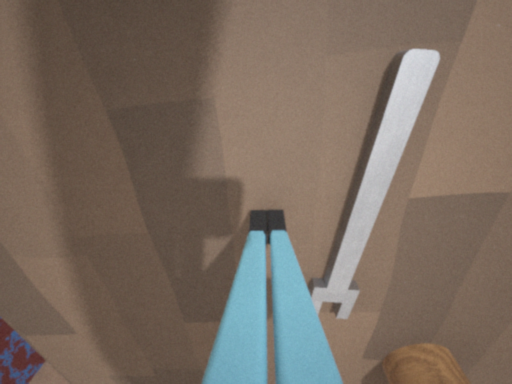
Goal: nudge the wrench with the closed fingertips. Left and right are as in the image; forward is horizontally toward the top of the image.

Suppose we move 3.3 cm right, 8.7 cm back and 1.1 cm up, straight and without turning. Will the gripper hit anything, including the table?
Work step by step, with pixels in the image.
Path of the gripper's tip: (267, 214) to (310, 323)
Height above the table: 0.4 cm to 1.6 cm
Nothing is in the way.
Answer: No.
